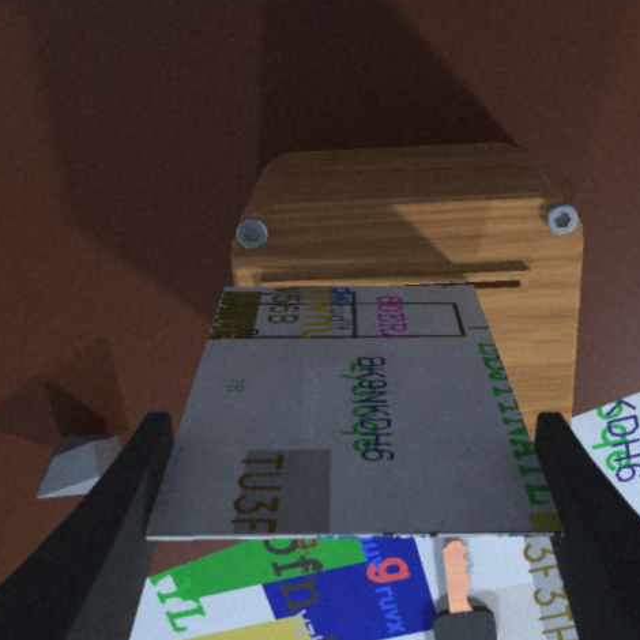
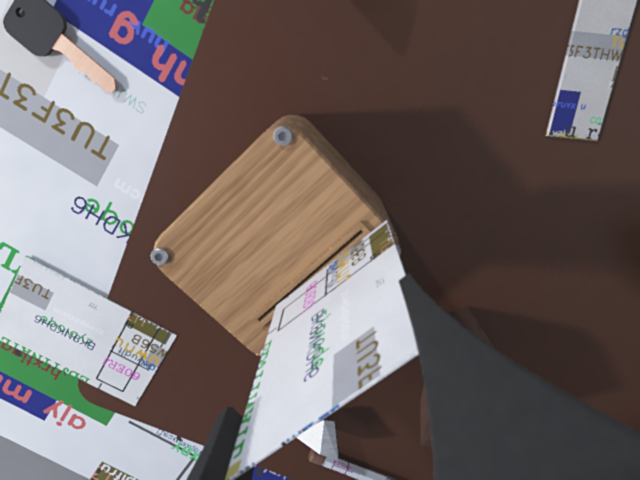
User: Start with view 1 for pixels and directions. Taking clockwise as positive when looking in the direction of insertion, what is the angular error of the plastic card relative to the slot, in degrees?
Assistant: 2.8°
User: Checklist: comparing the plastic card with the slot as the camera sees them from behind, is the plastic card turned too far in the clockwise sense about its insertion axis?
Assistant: Yes
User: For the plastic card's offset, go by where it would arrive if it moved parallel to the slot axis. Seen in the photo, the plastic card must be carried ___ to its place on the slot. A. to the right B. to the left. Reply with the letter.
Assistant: A
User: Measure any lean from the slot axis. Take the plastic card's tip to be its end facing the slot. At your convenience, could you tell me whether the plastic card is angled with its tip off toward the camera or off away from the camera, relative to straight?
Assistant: Toward
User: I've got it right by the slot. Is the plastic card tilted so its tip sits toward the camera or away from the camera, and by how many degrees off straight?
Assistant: Tip toward the camera, 1.7°
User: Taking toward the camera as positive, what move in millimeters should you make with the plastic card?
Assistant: -1.4 mm
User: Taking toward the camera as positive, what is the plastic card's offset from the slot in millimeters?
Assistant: 1.4 mm
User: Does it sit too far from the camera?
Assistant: No.
